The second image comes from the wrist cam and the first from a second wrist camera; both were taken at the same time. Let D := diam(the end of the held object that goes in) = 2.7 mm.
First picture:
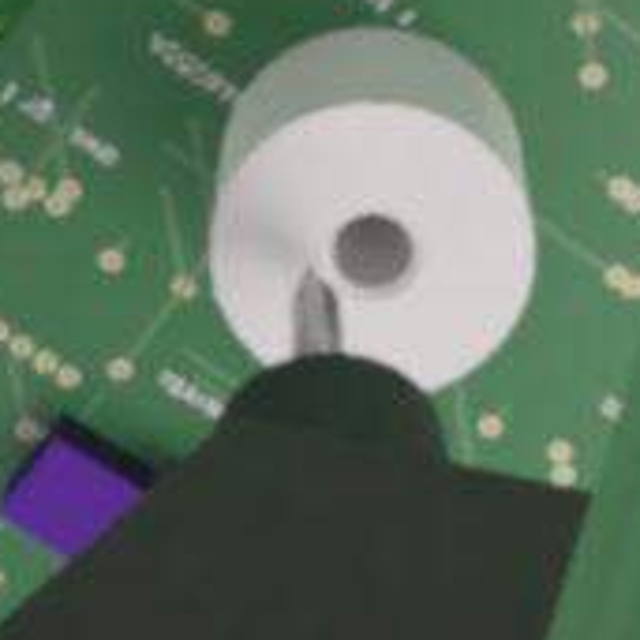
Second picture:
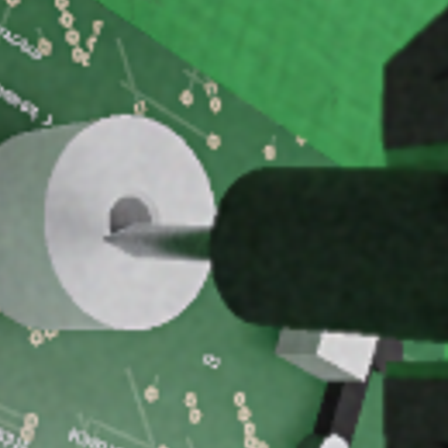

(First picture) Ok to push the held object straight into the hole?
No. Tilt the held object's tail end 4° to the left and 5° nearer to the camera, pivoting on its tip. Shift the held object 3.3 mm to the right and 0.7 mm nearer to the camera. Then push it straight in.
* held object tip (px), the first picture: (310, 268)
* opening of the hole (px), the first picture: (372, 255)
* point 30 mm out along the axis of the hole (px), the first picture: (375, 540)
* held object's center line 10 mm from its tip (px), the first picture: (319, 366)
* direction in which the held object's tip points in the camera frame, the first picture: [-0.05, -0.48, 0.88]
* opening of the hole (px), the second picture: (134, 222)
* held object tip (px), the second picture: (104, 239)
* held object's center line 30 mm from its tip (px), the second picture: (397, 253)
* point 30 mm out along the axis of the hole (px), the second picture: (403, 198)
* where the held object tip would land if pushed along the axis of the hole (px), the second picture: (103, 239)
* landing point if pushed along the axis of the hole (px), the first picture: (311, 267)
